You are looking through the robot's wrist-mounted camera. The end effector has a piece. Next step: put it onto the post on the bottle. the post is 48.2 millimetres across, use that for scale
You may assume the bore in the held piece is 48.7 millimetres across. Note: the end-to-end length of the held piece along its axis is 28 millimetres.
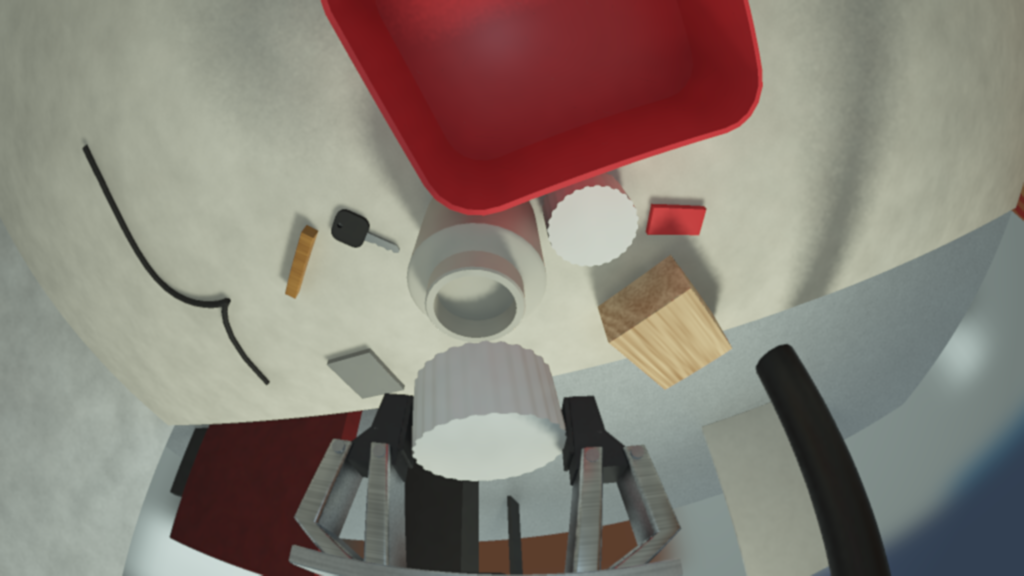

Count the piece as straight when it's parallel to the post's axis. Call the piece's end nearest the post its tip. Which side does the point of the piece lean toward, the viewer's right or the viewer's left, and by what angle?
The viewer's left, 5°

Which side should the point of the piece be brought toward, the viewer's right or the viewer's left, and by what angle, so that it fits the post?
The viewer's right, 5°

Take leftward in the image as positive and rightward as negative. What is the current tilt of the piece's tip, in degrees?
5°

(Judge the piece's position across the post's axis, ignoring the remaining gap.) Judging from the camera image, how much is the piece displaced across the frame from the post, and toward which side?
4.8 mm toward the right

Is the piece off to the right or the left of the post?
It's off to the right.
